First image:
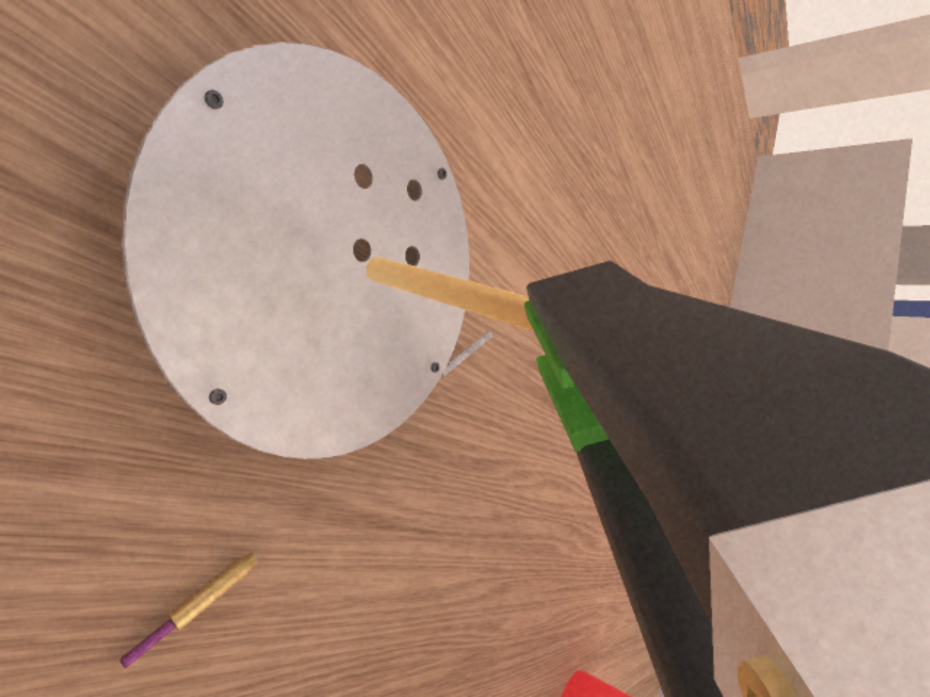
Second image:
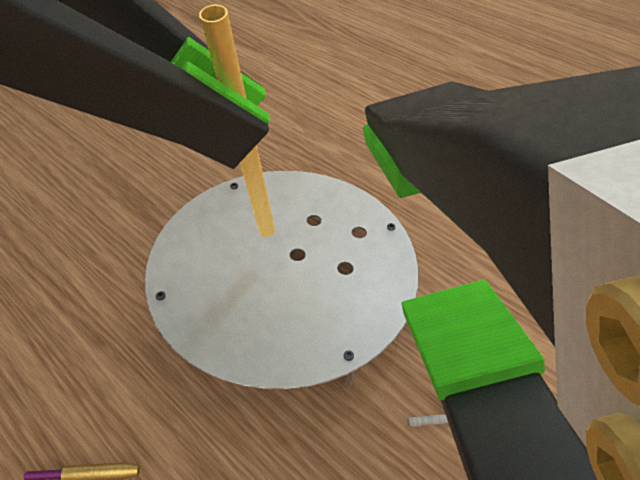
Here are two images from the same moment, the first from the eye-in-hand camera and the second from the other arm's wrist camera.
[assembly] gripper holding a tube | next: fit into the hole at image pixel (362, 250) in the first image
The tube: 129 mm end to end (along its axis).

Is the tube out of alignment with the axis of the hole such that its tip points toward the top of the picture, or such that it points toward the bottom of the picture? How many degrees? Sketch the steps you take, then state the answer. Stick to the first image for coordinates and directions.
Tip at [375, 268]
50 mm back along its center line: [485, 300]
If it were straight, that would be at [489, 269]
The difference has a component of 31.2 px toward the bottom of the picture
At about 3.39 px/mm, that's 31.2 / 3.39 = 9.2 mm
Its back end leans asin(9.2 / 50) = 11° that way, so its tip points toward the top of the picture
Final answer: 11 degrees up
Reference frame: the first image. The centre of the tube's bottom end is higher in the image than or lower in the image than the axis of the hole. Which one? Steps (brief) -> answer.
Tip at [375, 268], hole at [362, 250]
Gap along the axis ≈ 24.8 mm
Pushed straight in, it lands at [332, 268]
Its miss has a component of 17.9 px toward the bottom of the picture
Scale that way ≈ 2.56 px/mm
Offset = 17.9 / 2.56 = 7.0 mm
Final answer: lower
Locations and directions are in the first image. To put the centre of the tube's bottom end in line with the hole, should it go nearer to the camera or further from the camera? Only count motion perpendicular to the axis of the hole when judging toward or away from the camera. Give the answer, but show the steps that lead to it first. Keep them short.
The first image: tip at [375, 268], hole at [362, 250]
The second image: tip at [266, 230], hole at [297, 254]
Let g be the gap along the axis, d the offset away from the first image's camera, and s the offset downward in the first image
s ≈ 7.0 mm
In the first image it looks 4.3 mm out along the axis: 0.64 g + 0.76 d - 0.02 s = 4.3
In the second image it looks -16.5 mm across the axis (right is positive): 0.96 d - 0.27 s = -16.5
Solving: g = 25.0 mm, d = -15.2 mm
Final answer: further
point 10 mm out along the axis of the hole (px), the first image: [378, 249]
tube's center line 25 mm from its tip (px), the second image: [260, 203]
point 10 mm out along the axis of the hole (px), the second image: [297, 243]
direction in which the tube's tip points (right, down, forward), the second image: [0.04, 0.51, 0.86]
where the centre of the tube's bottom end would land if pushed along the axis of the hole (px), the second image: [269, 258]
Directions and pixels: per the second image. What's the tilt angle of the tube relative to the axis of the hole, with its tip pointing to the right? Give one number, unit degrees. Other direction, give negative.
4
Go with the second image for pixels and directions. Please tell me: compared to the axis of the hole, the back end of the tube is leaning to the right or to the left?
left
